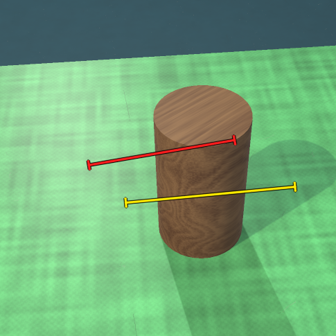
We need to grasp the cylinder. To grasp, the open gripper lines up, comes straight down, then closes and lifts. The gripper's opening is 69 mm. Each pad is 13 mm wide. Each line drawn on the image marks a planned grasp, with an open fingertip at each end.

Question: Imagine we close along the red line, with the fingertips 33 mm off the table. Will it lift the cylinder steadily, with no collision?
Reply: No.
